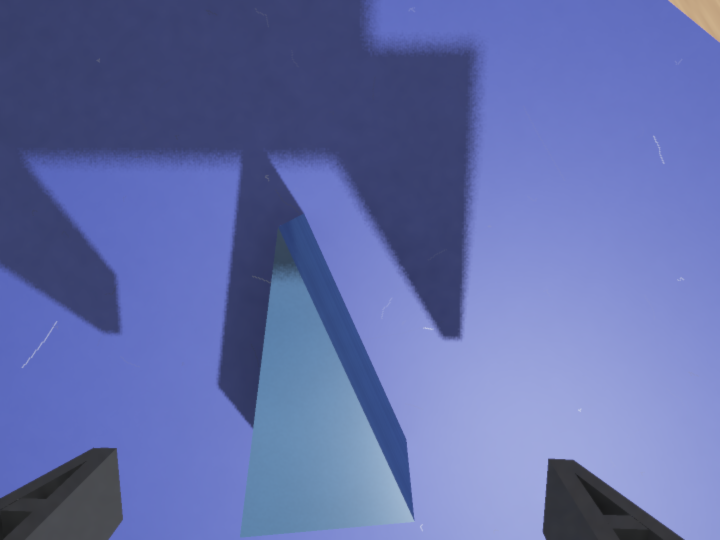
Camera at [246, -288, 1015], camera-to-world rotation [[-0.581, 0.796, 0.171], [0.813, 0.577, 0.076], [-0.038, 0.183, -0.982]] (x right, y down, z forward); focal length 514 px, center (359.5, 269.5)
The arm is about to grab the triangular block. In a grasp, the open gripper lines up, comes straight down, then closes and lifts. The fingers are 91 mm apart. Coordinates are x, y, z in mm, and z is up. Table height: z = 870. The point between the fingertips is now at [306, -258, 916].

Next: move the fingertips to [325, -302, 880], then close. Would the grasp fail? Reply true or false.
true

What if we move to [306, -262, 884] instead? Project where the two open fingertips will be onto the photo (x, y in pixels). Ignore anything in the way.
[164, 406] and [494, 413]

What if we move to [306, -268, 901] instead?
[117, 424] and [492, 433]
